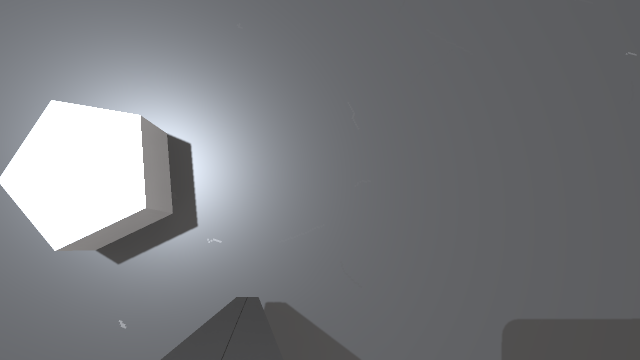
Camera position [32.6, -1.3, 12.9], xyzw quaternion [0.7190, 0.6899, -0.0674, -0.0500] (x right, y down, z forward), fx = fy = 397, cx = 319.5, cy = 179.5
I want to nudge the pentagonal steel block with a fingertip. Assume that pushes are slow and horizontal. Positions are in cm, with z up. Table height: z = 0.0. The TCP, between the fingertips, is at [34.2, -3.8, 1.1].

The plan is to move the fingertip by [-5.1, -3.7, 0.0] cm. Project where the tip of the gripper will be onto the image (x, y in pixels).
[129, 140]

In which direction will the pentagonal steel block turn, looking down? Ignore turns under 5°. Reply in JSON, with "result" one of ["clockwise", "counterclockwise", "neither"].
{"result": "counterclockwise"}

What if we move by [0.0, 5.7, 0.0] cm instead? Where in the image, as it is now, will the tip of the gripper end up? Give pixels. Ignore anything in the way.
[446, 298]

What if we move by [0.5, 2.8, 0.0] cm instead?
[347, 319]

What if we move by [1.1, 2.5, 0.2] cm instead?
[337, 344]
